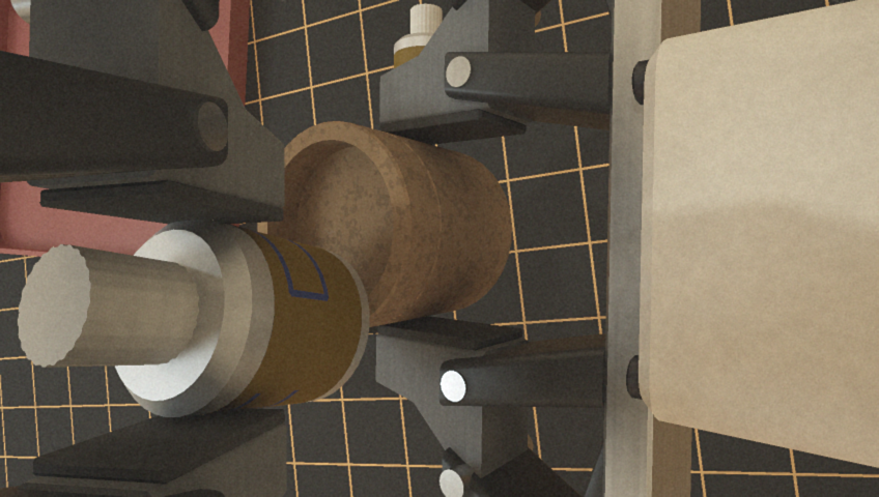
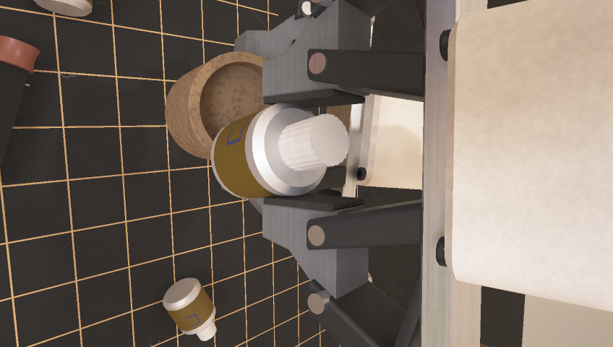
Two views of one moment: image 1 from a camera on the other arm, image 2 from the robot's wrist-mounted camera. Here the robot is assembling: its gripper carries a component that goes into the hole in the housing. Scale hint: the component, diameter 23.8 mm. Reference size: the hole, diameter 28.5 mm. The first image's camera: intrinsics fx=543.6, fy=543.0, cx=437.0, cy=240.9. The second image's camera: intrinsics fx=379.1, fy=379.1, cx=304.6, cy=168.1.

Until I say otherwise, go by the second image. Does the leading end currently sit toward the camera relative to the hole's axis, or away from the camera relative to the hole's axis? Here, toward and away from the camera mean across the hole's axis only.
Toward
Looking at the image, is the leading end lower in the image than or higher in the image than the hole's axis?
Lower
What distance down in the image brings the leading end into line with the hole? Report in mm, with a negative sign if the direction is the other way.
-15.4
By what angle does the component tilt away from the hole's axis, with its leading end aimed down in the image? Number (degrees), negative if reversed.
+9
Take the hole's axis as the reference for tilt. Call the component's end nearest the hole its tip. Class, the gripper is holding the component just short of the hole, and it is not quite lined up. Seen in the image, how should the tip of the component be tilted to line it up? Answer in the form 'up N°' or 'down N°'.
up 9°
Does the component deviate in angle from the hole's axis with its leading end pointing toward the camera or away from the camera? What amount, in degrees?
7° toward
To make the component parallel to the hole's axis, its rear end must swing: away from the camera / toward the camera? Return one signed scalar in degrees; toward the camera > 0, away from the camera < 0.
+7
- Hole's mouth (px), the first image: [324, 227]
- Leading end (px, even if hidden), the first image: [314, 323]
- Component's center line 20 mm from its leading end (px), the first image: [212, 316]
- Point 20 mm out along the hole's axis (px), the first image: [215, 223]
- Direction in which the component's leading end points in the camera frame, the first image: [0.45, 0.18, 0.87]
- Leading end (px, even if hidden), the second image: [244, 159]
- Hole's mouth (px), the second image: [245, 109]
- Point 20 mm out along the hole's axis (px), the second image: [275, 104]
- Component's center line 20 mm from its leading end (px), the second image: [281, 151]
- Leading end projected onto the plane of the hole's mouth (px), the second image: [242, 159]
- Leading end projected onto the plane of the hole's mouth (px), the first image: [324, 322]
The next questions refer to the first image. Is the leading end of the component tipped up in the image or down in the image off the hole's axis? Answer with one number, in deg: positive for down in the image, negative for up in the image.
+10
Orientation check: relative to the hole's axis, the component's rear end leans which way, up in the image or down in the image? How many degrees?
10° up
